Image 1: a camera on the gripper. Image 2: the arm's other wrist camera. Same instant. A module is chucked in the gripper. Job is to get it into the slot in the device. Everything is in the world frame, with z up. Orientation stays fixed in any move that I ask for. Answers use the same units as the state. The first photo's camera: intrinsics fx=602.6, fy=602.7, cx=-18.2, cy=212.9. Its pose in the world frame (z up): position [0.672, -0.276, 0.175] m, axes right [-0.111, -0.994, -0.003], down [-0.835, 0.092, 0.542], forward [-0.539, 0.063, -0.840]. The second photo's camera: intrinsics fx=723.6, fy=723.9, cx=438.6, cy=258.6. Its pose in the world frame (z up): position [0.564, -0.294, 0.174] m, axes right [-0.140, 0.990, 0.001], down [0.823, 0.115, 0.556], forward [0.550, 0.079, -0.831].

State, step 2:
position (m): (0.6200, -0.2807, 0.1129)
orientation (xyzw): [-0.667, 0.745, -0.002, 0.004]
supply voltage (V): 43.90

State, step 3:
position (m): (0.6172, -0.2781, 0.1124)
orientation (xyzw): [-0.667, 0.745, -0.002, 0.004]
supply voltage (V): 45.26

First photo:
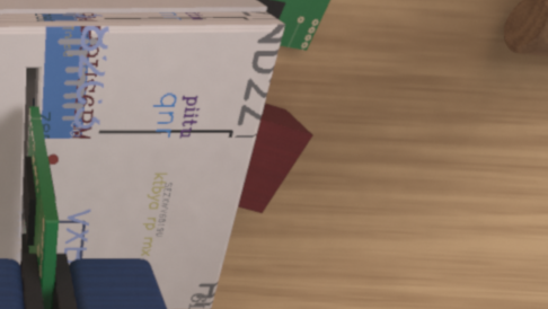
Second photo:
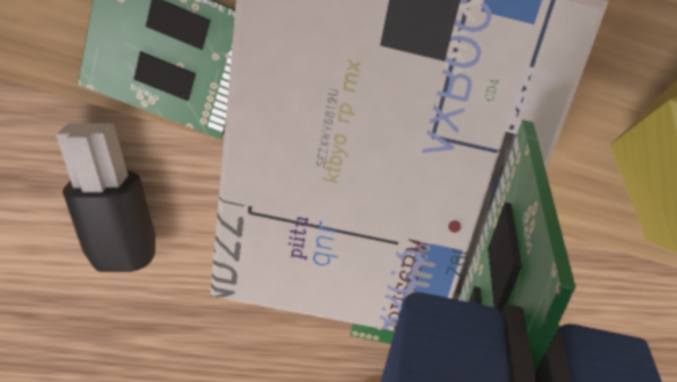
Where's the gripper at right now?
(0.6172, -0.2781, 0.1124)
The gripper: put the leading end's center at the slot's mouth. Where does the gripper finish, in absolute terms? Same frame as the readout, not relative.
(0.6219, -0.2786, 0.1079)
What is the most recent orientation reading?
[-0.667, 0.745, -0.002, 0.004]
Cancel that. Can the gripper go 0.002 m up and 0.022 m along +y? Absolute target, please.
(0.6172, -0.2561, 0.1144)
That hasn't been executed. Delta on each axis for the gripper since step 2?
(-0.0028, 0.0026, -0.0005)
